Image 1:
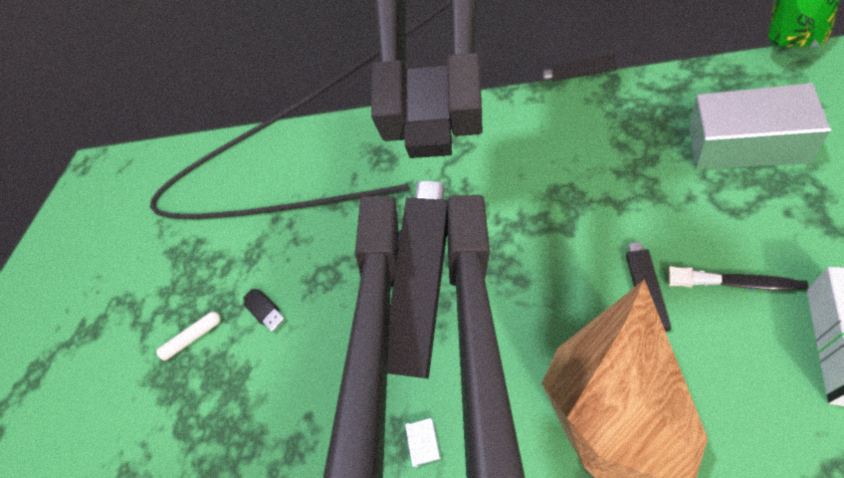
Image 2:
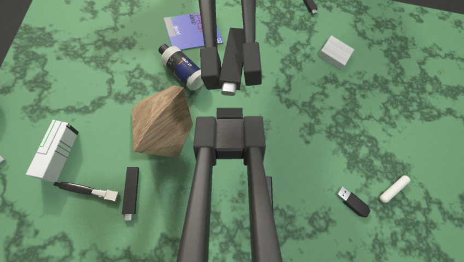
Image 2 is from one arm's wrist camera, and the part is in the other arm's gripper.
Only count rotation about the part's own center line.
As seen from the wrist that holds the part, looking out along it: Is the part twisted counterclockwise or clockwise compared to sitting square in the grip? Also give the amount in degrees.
7° counterclockwise
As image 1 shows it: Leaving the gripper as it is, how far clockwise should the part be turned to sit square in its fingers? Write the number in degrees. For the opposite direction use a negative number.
7
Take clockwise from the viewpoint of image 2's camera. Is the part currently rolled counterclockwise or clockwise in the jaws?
clockwise
